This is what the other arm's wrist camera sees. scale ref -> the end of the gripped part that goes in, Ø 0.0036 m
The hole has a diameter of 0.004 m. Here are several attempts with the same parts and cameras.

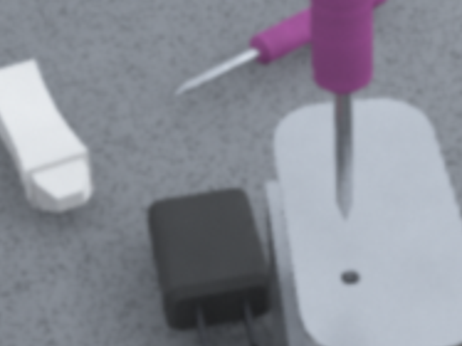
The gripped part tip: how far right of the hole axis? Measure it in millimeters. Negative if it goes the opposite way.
-1.0
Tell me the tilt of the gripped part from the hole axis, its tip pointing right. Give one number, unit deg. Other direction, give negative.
0.5
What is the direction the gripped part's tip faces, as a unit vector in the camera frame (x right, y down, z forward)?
[0.04, 0.79, 0.61]

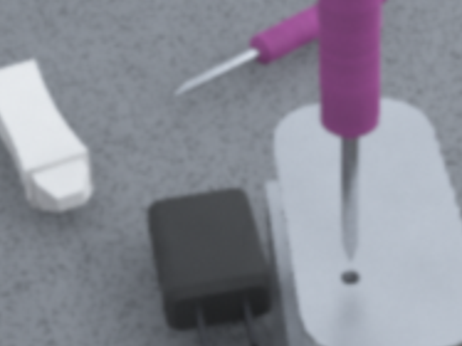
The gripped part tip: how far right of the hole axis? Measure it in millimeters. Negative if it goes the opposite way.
0.0
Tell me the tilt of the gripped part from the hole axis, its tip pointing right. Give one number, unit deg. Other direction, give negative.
0.0
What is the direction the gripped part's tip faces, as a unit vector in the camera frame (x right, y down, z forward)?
[0.03, 0.81, 0.59]

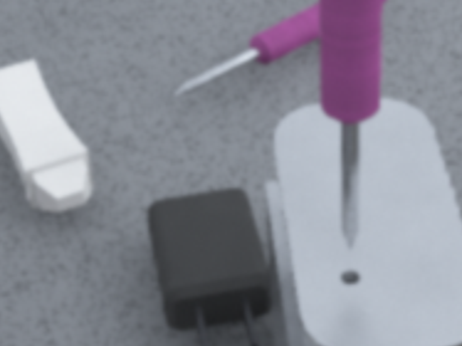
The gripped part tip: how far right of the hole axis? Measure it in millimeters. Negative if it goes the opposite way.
0.0
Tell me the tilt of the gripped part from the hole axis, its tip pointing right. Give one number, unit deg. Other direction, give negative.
-0.2
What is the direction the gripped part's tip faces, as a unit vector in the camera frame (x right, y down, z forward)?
[0.02, 0.81, 0.59]

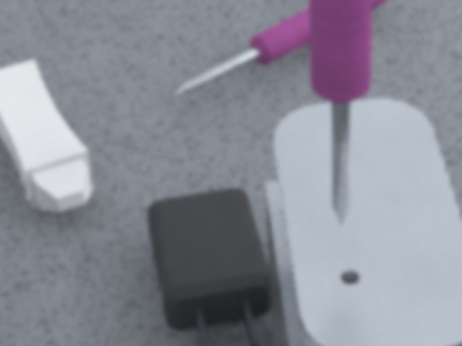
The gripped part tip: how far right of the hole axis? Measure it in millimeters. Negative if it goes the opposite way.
-1.8
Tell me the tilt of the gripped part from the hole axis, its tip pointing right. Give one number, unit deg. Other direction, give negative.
-0.3
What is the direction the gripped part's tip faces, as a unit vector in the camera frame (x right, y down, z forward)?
[0.02, 0.77, 0.63]

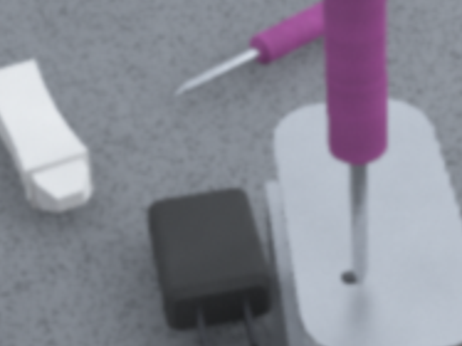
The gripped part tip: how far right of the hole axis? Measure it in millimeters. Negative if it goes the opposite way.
2.1
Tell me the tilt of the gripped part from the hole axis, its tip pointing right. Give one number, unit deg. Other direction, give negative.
1.0
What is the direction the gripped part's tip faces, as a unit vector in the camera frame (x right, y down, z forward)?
[0.04, 0.81, 0.59]

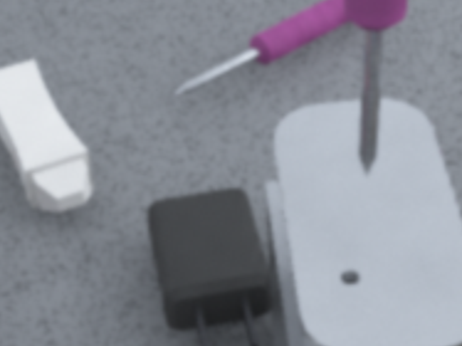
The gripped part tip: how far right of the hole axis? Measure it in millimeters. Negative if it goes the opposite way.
3.2
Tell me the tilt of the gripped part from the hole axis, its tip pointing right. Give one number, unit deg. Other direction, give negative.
-1.9
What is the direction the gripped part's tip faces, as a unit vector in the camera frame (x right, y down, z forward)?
[-0.01, 0.82, 0.57]

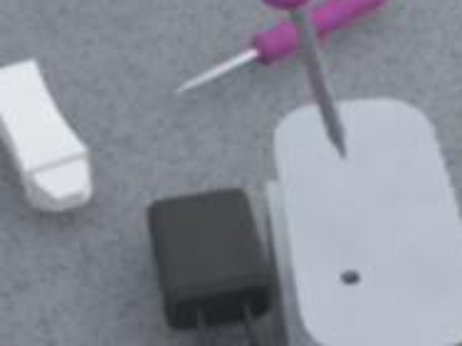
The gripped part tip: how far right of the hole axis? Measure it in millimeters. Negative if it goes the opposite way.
-1.0
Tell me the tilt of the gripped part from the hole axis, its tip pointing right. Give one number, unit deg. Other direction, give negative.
15.1
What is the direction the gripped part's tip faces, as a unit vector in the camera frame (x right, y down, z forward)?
[0.28, 0.85, 0.44]

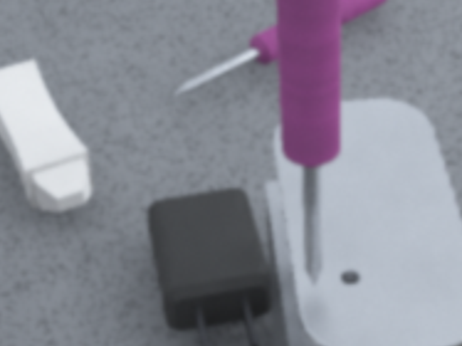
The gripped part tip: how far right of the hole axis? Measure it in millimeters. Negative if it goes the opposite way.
-7.4
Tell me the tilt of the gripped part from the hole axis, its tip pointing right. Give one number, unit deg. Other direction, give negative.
-0.3
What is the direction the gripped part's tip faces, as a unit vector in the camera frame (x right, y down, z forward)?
[0.02, 0.79, 0.61]
